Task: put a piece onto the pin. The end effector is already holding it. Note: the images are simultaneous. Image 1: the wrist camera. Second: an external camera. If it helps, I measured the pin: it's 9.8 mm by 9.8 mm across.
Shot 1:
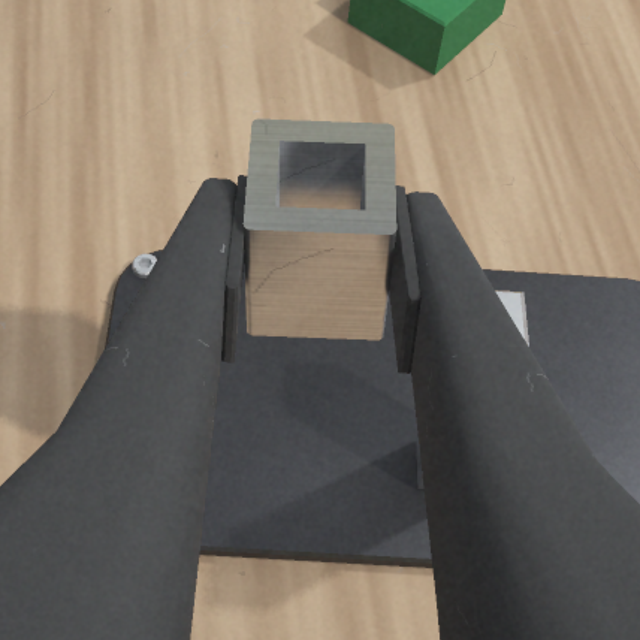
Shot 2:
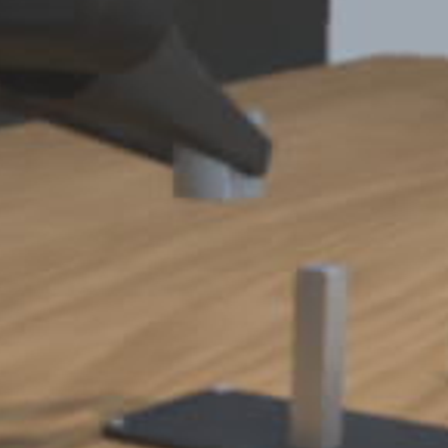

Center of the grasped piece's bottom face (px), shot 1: (316, 283)
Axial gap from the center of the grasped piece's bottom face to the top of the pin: 0.0162 m
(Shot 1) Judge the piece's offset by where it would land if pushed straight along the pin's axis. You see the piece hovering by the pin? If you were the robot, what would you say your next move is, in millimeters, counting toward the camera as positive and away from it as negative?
-13.5 mm
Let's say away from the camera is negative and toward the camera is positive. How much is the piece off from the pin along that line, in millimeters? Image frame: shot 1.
+13.5 mm
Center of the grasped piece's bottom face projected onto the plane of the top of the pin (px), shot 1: (308, 348)
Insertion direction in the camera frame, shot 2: [-0.01, 0.96, 0.29]
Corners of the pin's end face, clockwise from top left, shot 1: (465, 289), (520, 293), (524, 339), (468, 336)
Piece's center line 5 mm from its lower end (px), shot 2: (217, 178)
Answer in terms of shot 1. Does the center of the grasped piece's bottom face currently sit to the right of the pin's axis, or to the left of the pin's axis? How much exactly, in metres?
Left, 0.0249 m
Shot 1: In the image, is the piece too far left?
Yes
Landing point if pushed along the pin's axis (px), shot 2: (216, 259)
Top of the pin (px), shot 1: (494, 314)
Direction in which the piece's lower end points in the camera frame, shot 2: [0.02, 0.97, 0.25]
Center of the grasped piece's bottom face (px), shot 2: (218, 197)
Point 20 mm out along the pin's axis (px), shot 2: (323, 189)
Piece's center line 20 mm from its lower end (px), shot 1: (321, 184)
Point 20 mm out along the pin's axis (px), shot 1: (522, 231)
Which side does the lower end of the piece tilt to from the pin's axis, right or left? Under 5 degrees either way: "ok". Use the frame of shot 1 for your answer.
ok
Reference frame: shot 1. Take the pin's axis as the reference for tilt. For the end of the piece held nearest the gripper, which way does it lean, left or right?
left
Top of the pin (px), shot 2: (321, 266)
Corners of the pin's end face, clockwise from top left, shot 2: (299, 267), (316, 262), (343, 266), (326, 270)
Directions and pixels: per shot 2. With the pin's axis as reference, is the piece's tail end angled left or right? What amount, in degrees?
Left, 2 degrees
